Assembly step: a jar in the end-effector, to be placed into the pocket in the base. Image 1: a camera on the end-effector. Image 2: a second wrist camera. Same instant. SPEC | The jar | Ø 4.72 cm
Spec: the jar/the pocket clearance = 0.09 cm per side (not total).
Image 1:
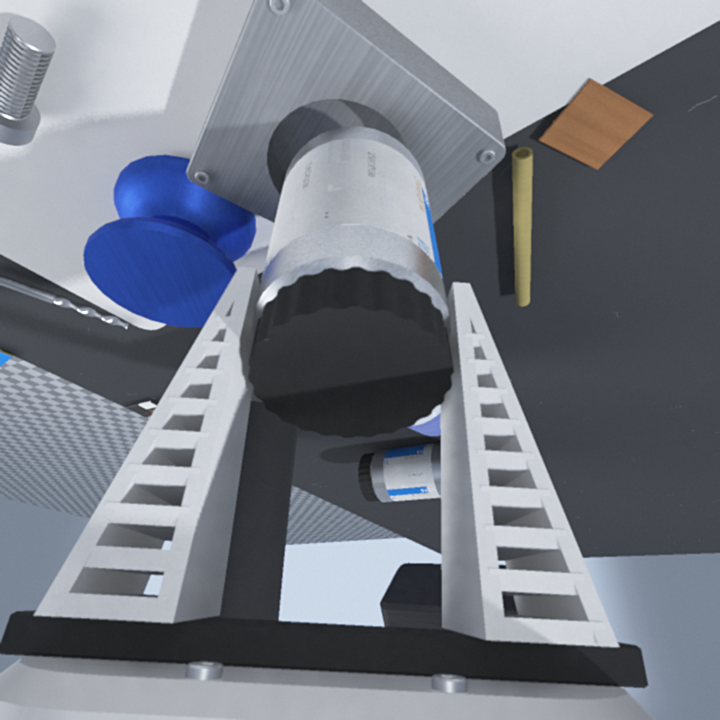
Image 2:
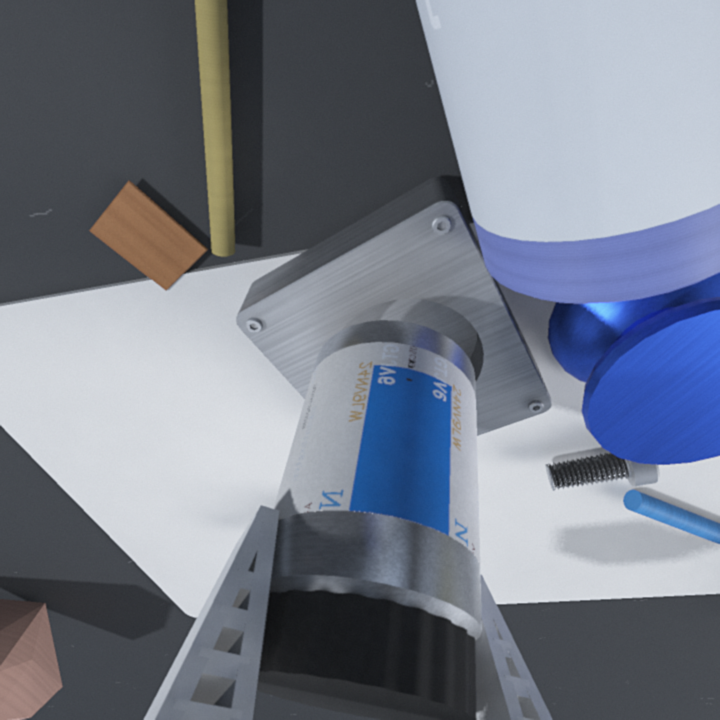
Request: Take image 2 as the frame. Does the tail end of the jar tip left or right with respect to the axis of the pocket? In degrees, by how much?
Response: 7° left
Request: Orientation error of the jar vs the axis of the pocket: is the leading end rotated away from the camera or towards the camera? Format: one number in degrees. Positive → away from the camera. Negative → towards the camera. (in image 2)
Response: -8
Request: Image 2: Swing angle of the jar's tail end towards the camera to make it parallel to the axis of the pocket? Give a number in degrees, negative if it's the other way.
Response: 8
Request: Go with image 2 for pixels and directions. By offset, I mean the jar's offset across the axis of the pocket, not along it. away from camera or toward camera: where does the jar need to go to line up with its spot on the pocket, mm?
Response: away from camera, 5.0 mm
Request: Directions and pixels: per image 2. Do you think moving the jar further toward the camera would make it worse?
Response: Yes
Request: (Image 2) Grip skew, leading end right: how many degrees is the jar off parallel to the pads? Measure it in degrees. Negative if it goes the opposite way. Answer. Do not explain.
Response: 2
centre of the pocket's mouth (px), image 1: (338, 170)
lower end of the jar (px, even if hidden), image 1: (354, 197)
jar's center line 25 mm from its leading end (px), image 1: (353, 239)
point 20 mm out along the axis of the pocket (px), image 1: (334, 209)
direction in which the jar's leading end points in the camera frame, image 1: [0.00, -0.74, 0.67]
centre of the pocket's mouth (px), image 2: (406, 363)
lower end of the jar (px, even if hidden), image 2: (394, 374)
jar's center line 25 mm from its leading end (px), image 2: (384, 445)
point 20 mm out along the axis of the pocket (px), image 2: (409, 407)
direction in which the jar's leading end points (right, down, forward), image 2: [0.15, -0.73, 0.67]
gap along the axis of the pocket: 10.8 mm
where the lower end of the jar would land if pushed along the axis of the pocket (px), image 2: (393, 352)
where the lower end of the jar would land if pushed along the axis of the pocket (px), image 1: (356, 176)
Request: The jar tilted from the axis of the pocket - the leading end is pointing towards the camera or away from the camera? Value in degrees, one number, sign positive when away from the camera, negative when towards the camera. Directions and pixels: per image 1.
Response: 11
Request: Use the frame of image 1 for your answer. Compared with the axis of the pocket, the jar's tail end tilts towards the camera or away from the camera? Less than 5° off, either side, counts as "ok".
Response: towards
